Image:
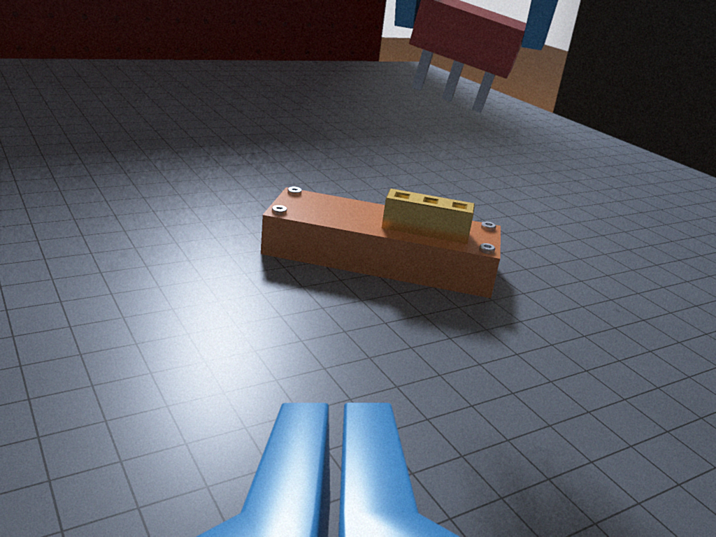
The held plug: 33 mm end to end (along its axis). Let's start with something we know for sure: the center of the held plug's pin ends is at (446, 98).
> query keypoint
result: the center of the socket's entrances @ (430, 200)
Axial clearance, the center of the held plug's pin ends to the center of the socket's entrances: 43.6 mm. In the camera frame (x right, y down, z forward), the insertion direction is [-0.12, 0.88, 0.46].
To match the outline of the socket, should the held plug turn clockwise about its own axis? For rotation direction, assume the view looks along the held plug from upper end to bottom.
No

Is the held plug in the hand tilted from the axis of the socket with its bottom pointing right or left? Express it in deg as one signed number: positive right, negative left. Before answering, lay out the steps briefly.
Bottom at (446, 98)
30 mm back along its center line: (473, 19)
If it were straight, that would be at (461, 14)
The difference has a component of 12.4 px right
At about 2.86 px/mm, that's 12.4 / 2.86 = 4.3 mm
Its upper end leans asin(4.3 / 30) = 8° that way, so its bottom points left
Answer: -8

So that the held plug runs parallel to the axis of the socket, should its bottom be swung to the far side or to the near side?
Near side

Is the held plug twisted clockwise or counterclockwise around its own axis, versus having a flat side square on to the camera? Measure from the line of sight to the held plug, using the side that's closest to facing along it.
Clockwise

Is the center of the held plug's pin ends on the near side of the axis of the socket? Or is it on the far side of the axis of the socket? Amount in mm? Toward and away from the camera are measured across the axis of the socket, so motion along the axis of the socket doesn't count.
7.5 mm to the near side

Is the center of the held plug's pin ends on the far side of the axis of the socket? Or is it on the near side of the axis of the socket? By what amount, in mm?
7.5 mm to the near side
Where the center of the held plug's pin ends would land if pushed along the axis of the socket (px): (428, 206)
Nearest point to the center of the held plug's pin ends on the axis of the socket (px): (449, 94)
